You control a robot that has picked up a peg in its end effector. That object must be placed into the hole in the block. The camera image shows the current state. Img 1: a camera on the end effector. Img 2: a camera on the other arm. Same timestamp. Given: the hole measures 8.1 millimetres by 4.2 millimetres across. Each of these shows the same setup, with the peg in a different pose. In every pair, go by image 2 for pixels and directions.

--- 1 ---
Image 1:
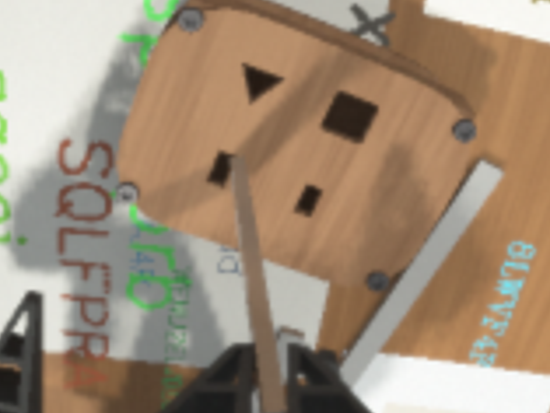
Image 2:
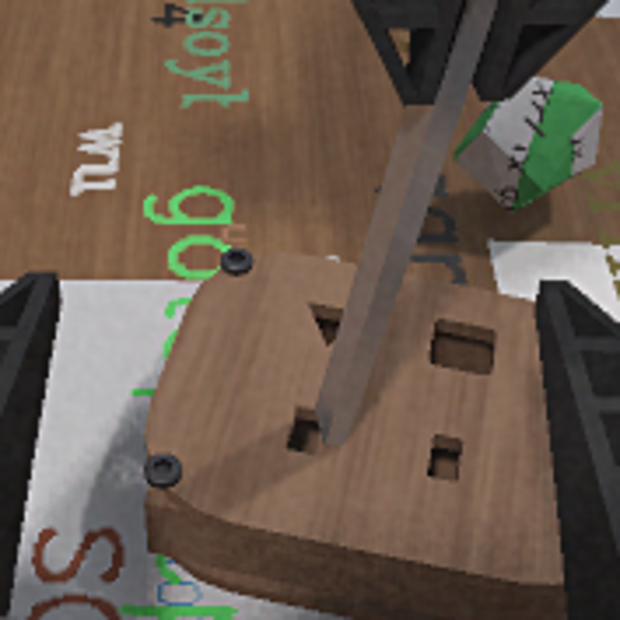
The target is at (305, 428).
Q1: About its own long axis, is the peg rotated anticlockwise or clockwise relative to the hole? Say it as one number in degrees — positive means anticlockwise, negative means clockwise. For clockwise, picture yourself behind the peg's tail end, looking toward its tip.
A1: 22
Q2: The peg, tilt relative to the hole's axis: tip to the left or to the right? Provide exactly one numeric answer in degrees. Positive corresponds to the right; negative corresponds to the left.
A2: -6
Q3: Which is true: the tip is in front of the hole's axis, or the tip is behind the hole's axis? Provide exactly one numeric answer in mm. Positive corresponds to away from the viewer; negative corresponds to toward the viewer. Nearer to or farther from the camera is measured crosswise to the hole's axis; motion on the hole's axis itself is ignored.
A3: 0.9
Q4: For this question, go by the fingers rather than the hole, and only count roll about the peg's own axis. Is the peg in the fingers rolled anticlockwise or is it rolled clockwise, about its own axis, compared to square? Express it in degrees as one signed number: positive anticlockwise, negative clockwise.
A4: 0
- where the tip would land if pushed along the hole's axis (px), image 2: (329, 427)
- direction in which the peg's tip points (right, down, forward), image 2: [-0.15, 0.61, 0.78]

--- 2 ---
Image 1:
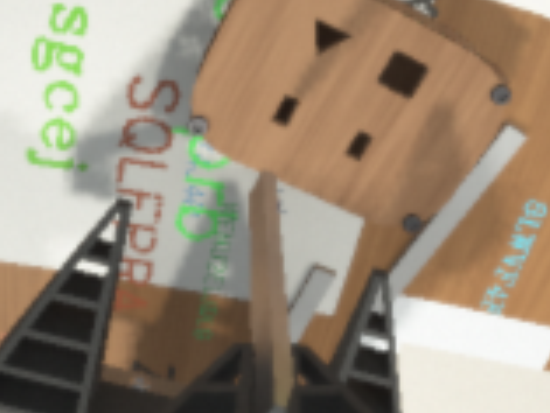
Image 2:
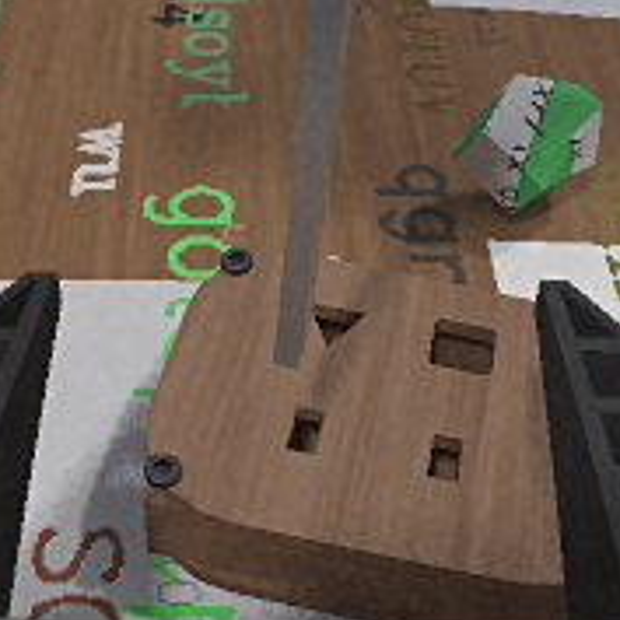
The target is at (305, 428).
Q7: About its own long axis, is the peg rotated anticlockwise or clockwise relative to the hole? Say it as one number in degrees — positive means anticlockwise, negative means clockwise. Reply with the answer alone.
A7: 0
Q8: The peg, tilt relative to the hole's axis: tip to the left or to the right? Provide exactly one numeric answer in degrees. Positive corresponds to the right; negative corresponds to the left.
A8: -1
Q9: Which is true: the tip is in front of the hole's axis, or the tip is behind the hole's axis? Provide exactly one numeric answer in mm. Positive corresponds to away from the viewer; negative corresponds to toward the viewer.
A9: -8.4
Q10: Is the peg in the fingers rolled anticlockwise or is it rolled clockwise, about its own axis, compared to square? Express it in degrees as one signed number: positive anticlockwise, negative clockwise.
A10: -26
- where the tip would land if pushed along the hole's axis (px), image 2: (280, 473)
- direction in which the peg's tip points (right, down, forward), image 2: [-0.07, 0.67, 0.74]

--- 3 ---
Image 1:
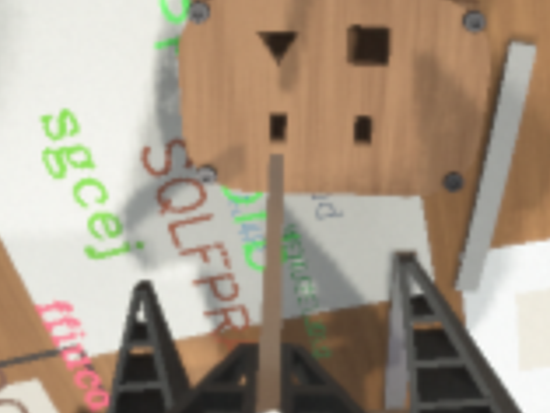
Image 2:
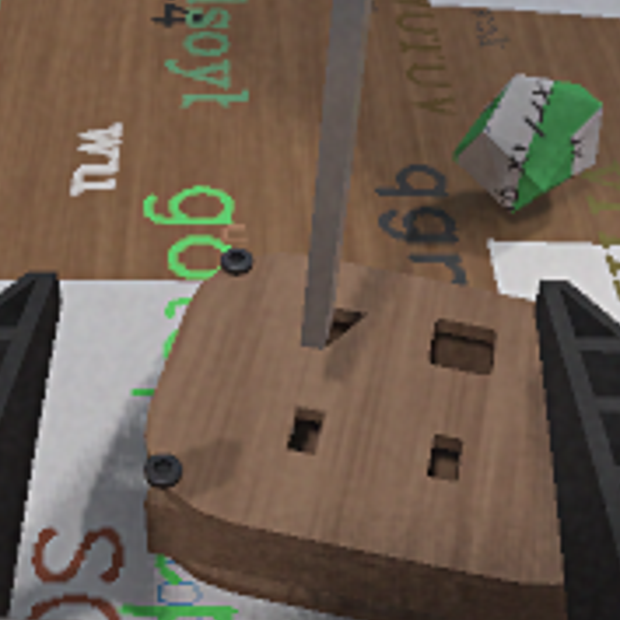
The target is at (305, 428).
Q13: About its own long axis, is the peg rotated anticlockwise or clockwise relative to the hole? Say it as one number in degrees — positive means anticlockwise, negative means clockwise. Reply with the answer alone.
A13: 0
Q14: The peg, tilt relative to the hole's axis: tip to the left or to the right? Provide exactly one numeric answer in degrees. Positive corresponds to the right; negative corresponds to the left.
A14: 0
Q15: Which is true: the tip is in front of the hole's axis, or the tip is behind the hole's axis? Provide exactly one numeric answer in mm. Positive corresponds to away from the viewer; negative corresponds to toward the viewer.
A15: 0.0
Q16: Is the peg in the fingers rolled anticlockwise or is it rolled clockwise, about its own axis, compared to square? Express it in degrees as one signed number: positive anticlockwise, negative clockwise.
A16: 0
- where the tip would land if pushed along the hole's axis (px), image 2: (305, 428)
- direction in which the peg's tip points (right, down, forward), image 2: [-0.04, 0.63, 0.78]
